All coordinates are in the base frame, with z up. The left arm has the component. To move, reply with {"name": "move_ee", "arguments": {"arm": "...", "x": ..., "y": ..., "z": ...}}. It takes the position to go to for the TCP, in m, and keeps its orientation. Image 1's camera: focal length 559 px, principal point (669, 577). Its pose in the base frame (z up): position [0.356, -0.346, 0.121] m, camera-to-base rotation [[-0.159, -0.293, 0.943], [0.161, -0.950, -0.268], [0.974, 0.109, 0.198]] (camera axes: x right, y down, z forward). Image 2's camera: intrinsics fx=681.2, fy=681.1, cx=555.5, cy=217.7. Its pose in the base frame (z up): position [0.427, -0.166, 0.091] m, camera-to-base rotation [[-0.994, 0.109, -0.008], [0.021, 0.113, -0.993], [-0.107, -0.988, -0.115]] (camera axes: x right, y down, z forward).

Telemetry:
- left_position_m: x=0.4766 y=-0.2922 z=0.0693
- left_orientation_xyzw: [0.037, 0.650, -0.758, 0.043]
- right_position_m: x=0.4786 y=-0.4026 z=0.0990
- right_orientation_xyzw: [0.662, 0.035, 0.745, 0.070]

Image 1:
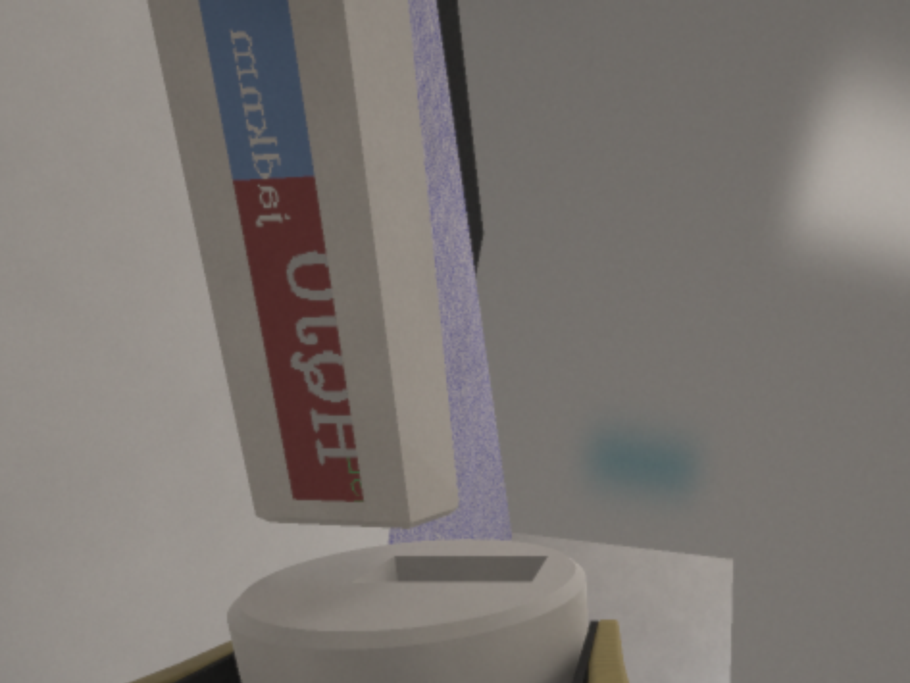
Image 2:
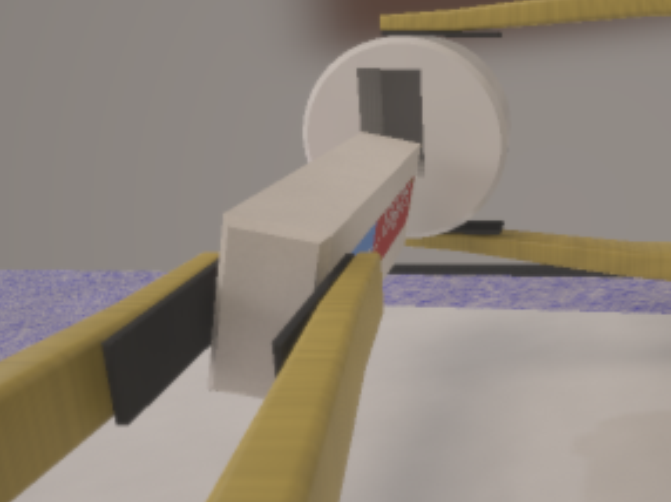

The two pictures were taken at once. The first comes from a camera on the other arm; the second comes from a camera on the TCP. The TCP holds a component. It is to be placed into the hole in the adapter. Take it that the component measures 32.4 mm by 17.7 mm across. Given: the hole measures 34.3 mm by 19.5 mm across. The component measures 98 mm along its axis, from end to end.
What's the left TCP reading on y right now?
-0.2922
